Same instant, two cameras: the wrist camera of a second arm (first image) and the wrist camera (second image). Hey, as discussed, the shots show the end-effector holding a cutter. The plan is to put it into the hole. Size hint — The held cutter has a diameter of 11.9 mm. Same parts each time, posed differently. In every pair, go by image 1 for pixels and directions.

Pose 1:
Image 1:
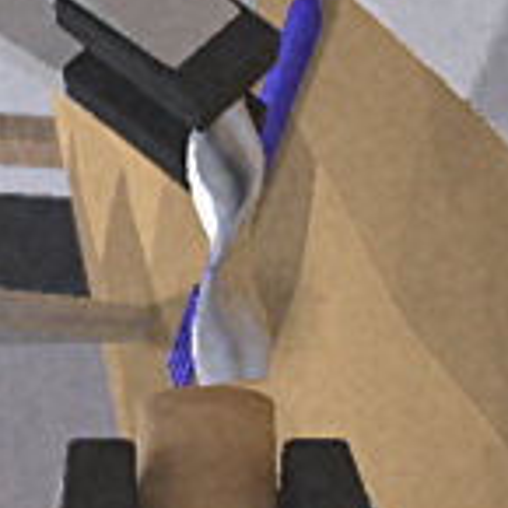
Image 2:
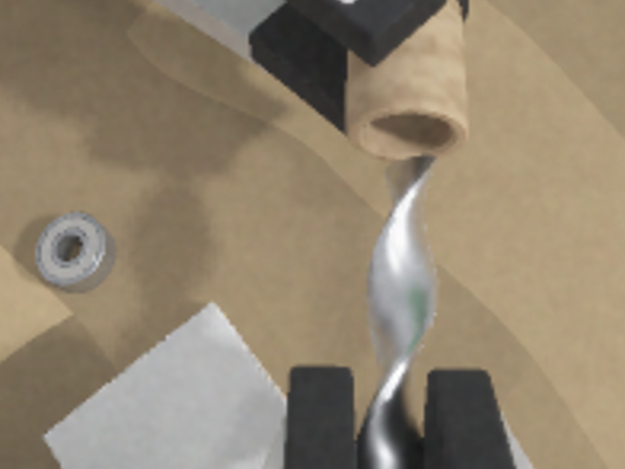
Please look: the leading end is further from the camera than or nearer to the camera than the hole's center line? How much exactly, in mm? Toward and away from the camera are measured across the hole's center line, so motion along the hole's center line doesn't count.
further, 1 mm
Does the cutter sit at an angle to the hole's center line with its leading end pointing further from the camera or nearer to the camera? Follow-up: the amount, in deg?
further, 4 degrees
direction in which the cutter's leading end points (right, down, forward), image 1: [0.00, 0.99, -0.15]
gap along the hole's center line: 3 mm

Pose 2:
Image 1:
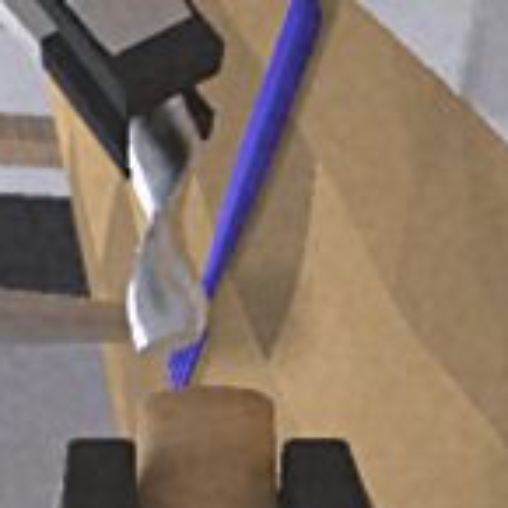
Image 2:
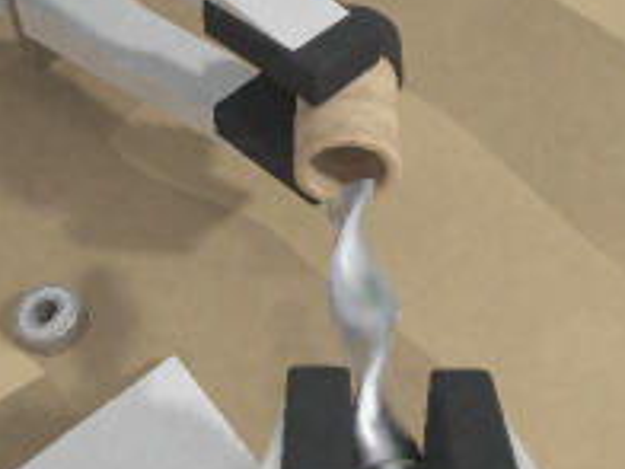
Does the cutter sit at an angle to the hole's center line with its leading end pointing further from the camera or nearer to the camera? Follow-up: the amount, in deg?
nearer, 6 degrees
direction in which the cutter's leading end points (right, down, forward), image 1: [0.00, 0.95, -0.33]
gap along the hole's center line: 9 mm

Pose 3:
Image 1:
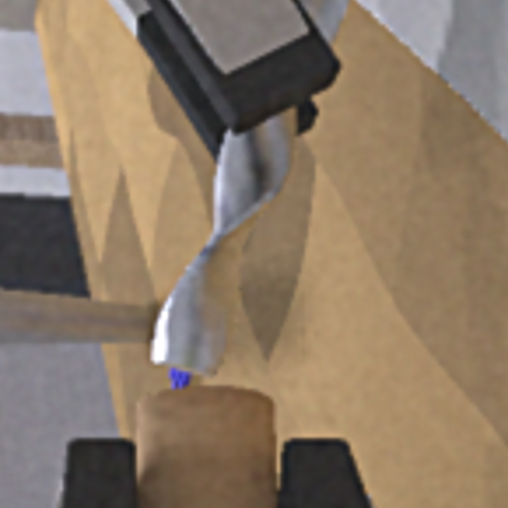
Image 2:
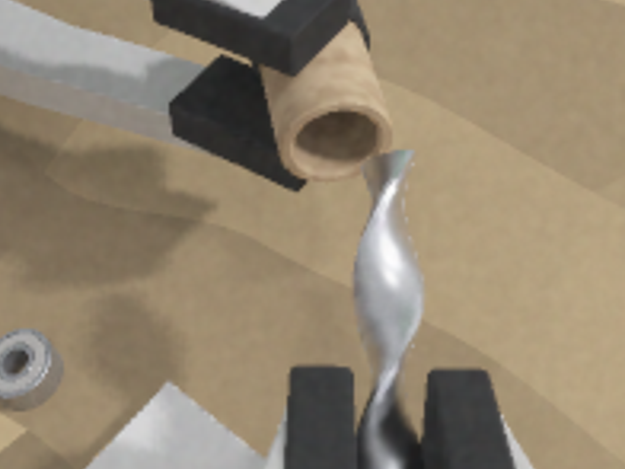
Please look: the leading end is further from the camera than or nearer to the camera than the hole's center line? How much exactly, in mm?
further, 7 mm
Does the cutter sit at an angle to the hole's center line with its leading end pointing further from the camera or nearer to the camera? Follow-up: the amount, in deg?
further, 10 degrees
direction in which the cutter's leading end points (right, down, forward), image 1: [-0.34, 0.94, -0.02]
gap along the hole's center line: 8 mm
